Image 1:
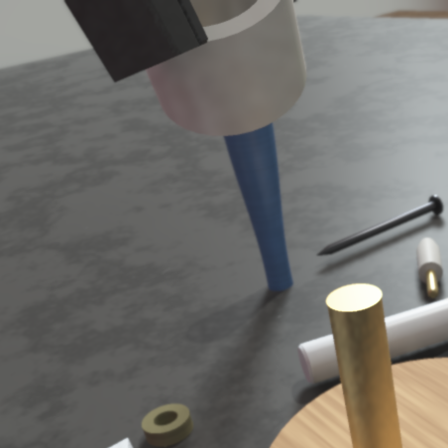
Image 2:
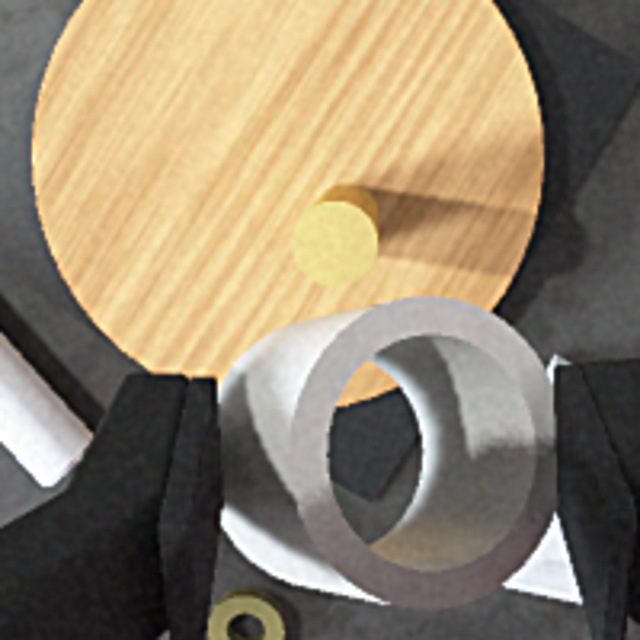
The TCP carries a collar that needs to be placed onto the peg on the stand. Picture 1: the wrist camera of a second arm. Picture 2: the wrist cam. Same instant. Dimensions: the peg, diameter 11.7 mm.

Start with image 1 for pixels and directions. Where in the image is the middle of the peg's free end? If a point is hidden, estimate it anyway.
(354, 297)
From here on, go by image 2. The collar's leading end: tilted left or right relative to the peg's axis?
left
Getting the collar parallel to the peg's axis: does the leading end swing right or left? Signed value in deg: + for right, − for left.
27.8
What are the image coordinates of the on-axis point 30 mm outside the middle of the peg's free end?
(324, 268)
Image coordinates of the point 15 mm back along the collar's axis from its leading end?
(403, 452)
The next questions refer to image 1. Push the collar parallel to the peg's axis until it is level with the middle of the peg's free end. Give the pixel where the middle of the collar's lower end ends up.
(278, 295)
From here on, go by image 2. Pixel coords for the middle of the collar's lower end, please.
(332, 453)
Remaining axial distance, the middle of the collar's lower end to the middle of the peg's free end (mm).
46 mm
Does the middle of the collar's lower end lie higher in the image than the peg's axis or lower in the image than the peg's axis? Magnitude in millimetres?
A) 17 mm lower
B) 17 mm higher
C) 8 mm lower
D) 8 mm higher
A
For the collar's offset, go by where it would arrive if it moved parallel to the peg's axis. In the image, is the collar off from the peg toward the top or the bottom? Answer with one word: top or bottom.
bottom
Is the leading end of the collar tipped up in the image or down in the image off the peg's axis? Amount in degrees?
12.8° down
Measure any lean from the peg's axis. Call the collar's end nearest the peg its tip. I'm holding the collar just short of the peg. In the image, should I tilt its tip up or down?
Up
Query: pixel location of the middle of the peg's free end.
(334, 243)
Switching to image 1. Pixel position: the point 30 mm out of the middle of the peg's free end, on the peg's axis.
(332, 161)
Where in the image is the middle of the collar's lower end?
(232, 81)
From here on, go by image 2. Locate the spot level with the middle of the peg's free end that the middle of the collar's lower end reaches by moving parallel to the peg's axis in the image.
(346, 369)
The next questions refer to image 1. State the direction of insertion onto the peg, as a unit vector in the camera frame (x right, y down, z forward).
[0.11, 0.87, 0.47]
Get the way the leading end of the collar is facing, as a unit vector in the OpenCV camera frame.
[0.04, 0.51, 0.86]
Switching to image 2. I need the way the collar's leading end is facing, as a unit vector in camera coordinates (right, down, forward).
[-0.44, 0.28, 0.85]
